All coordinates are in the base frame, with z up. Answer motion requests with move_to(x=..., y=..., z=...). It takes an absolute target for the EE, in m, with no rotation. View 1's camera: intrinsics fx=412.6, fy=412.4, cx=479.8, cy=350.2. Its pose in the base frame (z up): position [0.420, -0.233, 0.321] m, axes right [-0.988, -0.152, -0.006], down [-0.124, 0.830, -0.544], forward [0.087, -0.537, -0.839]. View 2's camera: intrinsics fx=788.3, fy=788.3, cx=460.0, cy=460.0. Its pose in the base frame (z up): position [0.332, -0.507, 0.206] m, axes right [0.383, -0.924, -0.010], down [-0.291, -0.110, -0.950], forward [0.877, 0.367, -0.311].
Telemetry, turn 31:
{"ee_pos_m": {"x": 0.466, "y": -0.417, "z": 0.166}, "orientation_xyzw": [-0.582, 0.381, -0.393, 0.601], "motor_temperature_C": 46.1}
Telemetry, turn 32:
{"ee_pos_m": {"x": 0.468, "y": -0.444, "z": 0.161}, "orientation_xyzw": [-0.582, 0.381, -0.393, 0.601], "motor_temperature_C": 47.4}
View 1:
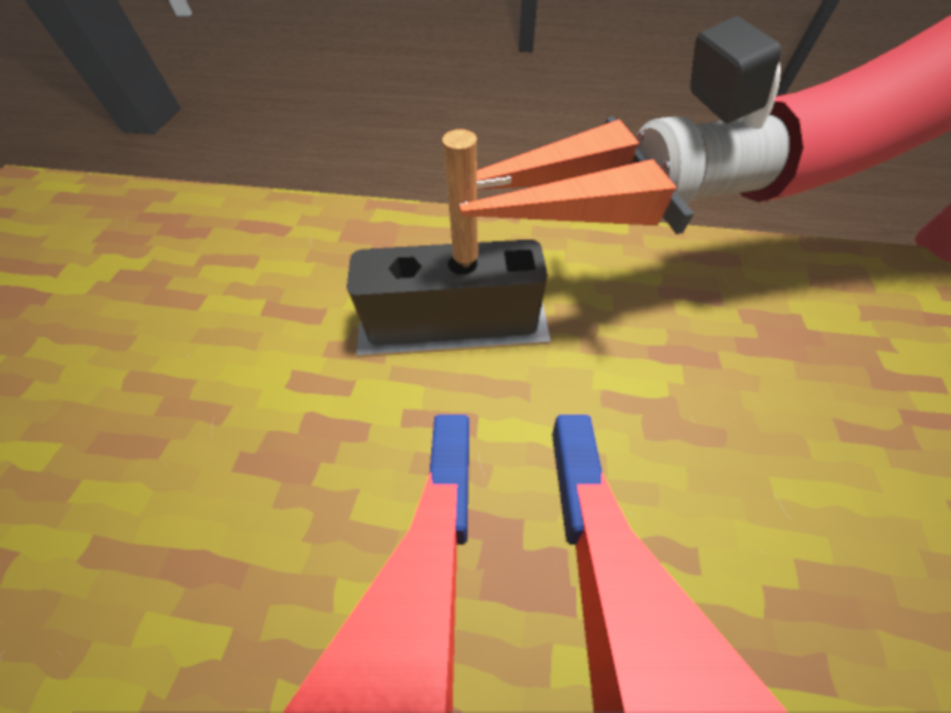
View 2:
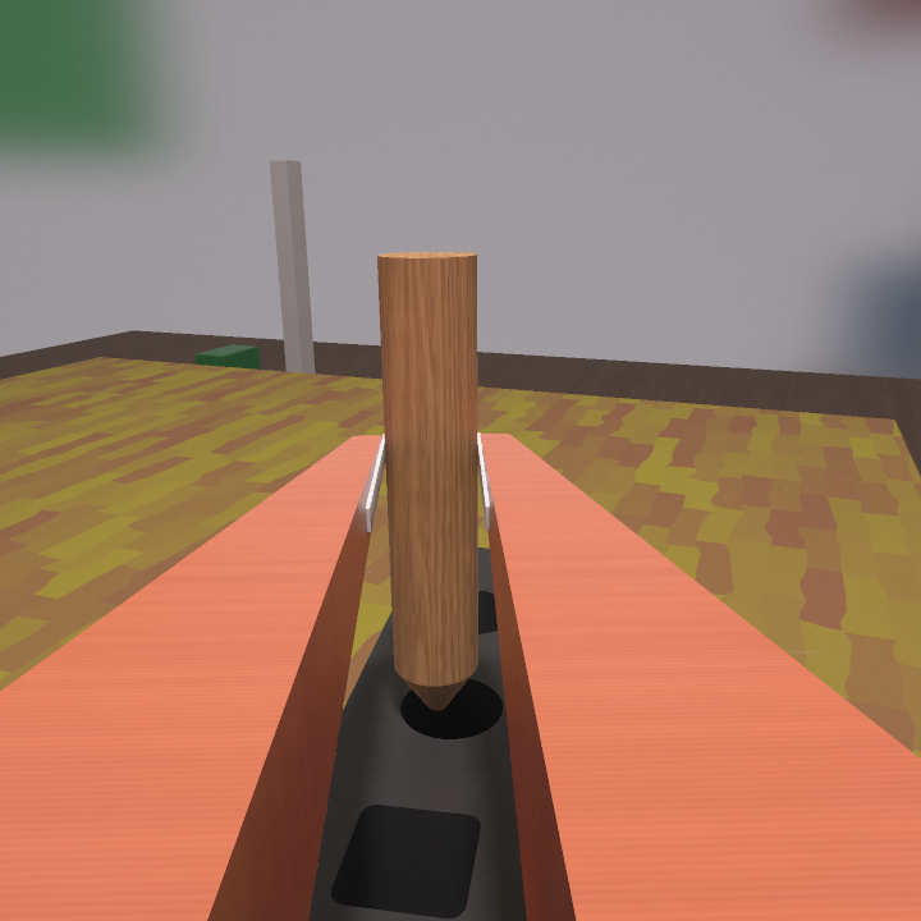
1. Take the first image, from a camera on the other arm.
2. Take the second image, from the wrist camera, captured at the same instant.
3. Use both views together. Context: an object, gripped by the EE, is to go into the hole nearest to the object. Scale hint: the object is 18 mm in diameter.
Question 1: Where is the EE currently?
{"x": 0.468, "y": -0.444, "z": 0.161}
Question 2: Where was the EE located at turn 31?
{"x": 0.466, "y": -0.417, "z": 0.166}
